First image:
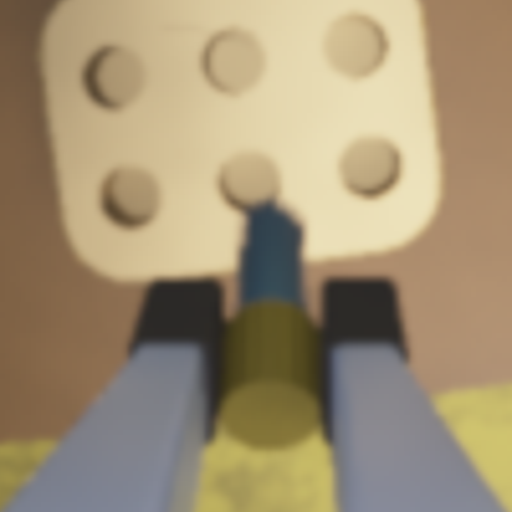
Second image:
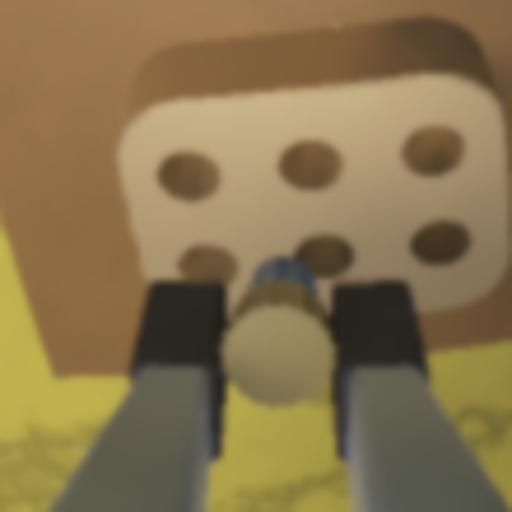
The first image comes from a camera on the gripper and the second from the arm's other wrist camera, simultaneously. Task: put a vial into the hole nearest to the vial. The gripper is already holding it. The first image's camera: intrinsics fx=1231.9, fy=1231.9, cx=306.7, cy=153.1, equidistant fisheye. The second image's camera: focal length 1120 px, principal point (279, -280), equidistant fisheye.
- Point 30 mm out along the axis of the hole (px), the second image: (314, 291)
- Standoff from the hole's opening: 31.8 mm
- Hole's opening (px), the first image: (250, 182)
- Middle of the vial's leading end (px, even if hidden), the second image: (283, 287)
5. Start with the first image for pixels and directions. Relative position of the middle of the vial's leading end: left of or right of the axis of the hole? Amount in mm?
Right, 4.1 mm
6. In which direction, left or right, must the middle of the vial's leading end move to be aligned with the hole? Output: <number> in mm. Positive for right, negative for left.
-4.1
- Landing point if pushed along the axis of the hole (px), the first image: (276, 197)
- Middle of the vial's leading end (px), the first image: (272, 222)
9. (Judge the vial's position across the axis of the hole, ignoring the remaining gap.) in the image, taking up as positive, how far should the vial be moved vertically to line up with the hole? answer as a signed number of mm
+2.3 mm
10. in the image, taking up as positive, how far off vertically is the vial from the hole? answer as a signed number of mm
-2.3 mm
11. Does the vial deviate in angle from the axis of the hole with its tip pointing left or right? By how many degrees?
Left, 1°
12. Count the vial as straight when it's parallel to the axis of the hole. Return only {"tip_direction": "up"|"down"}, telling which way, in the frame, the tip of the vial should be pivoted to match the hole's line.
{"tip_direction": "down"}
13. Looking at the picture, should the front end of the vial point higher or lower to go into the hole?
lower
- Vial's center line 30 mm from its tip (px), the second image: (278, 344)
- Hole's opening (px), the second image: (310, 165)
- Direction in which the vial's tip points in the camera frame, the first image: [-0.02, -0.56, 0.83]
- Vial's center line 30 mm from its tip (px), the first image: (271, 382)
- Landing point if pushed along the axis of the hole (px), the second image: (284, 153)
